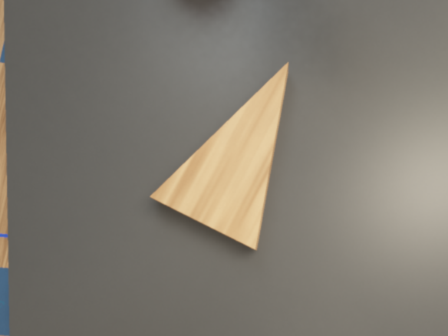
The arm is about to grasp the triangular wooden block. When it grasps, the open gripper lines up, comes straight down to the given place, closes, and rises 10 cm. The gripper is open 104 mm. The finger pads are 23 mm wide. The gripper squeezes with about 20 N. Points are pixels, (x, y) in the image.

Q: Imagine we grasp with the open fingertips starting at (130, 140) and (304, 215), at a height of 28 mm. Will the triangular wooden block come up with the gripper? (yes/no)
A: no
